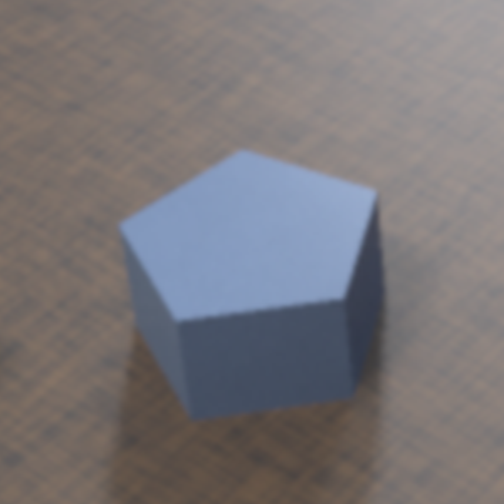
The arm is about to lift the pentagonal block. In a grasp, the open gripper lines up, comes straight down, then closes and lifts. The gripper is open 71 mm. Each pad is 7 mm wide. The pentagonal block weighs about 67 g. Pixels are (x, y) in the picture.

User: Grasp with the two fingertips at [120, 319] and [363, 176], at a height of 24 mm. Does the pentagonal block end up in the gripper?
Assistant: Yes
